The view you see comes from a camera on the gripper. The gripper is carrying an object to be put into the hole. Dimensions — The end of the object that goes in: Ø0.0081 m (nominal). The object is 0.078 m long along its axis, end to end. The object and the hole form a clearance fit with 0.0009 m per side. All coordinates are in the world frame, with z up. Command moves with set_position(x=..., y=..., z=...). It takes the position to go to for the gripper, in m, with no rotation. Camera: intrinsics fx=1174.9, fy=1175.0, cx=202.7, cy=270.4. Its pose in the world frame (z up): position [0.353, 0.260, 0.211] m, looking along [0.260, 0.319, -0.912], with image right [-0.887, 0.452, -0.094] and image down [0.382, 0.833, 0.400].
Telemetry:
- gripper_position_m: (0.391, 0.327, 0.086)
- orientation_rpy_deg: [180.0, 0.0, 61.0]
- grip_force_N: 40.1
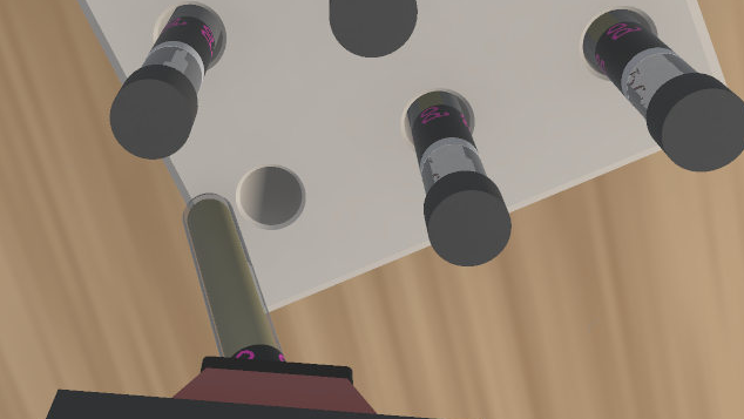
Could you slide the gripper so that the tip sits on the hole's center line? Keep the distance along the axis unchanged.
set_position(x=0.382, y=0.330, z=0.086)

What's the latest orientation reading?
[180.0, 0.0, 61.0]
